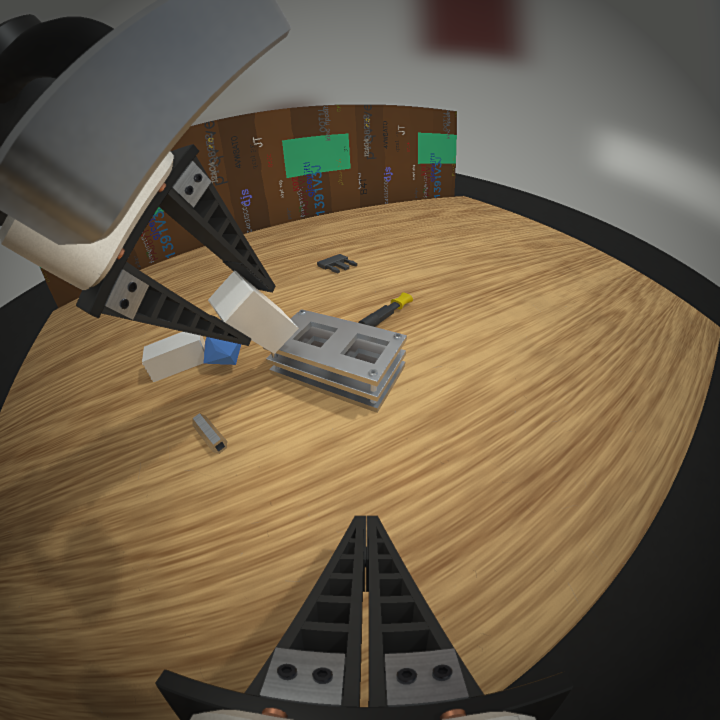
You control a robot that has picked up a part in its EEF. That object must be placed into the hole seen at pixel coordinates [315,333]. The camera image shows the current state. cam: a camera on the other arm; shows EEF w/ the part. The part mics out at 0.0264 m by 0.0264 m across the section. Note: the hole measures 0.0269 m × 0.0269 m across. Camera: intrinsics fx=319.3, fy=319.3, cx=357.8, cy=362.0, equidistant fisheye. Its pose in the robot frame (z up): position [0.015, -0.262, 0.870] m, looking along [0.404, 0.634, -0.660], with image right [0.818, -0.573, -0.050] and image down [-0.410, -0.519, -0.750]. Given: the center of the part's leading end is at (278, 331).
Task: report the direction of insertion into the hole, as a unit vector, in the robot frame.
[0.00, 0.00, -1.00]
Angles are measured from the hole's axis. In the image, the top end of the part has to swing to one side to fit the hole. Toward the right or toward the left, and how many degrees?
Toward the right, 22°
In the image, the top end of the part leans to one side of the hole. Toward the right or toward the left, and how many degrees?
Toward the left, 22°
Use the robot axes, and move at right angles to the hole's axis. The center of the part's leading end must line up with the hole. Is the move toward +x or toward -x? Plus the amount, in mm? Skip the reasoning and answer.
27 mm +x
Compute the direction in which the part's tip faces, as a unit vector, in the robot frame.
[0.49, 0.27, -0.83]
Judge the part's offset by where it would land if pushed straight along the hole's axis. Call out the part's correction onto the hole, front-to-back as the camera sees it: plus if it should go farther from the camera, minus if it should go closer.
+2 mm
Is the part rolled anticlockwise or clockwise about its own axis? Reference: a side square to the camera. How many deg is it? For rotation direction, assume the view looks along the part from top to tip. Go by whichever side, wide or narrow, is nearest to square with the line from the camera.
10 deg clockwise
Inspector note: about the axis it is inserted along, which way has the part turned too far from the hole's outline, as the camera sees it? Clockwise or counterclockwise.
clockwise
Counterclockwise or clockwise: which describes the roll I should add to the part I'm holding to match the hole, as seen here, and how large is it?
Counterclockwise, 25°.
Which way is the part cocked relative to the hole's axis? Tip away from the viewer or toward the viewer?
away
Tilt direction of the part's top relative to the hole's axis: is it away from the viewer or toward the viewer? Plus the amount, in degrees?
27 deg toward
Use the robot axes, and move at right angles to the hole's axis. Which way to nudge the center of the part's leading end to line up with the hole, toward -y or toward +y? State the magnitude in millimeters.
7 mm -y
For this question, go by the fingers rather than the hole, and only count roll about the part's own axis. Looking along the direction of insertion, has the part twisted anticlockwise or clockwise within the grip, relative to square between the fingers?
clockwise
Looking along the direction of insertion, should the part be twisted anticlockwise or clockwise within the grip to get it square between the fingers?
anticlockwise
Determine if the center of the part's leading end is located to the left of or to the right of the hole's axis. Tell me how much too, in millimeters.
28 mm left
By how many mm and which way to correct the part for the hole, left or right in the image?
28 mm right
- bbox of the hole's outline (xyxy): [292, 321, 338, 347]
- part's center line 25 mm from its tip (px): (260, 318)
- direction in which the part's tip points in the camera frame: [0.29, 0.28, 0.92]
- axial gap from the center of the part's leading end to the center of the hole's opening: 11 mm
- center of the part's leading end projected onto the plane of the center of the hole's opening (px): (281, 342)
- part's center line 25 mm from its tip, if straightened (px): (271, 303)
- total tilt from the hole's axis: 34 deg
